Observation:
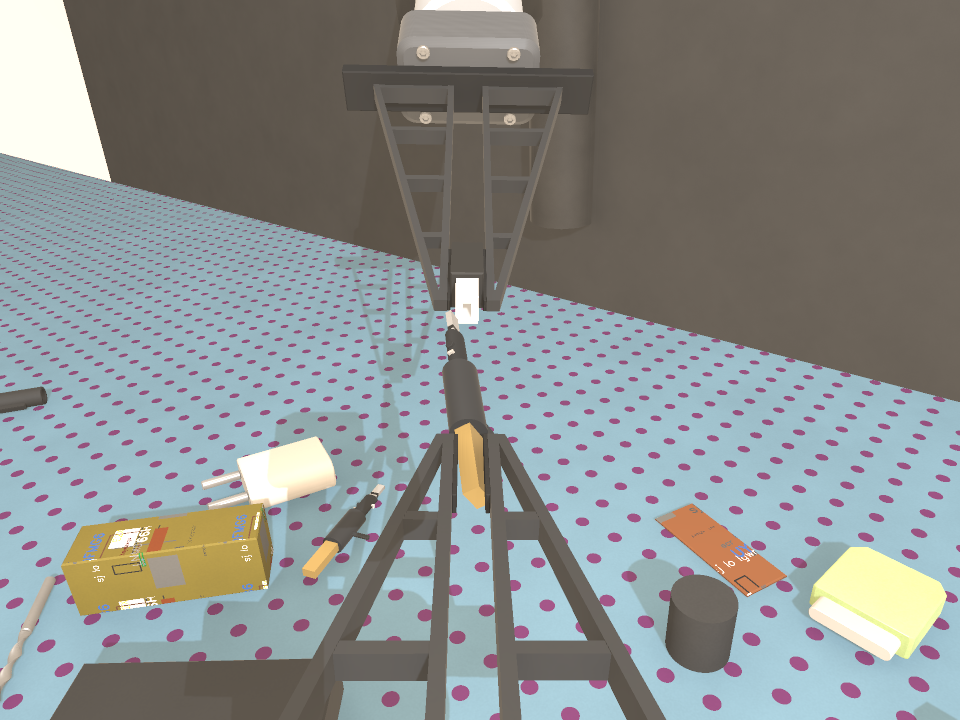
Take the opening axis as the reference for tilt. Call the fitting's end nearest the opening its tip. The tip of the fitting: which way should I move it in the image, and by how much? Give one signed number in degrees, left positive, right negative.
-6°
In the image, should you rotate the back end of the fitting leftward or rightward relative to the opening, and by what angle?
Leftward, 6°
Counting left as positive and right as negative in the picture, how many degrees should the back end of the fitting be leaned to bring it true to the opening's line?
6°
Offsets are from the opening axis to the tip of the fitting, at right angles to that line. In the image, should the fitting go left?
No
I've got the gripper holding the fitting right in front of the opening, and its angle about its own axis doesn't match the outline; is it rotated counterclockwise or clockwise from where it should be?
It's rotated 31° counterclockwise from where it should be.
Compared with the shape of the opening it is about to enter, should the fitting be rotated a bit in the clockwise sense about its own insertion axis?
Yes
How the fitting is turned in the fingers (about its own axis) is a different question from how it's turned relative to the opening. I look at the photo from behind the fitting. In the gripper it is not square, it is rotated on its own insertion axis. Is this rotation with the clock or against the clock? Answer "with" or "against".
against
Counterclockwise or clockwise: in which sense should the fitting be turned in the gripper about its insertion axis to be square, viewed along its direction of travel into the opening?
Clockwise
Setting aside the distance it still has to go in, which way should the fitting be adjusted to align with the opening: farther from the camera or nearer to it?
Nearer
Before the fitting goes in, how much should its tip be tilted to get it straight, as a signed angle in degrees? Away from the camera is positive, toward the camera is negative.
+5°
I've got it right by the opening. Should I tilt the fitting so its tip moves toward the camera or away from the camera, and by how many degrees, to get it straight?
Tip away from the camera, 5°
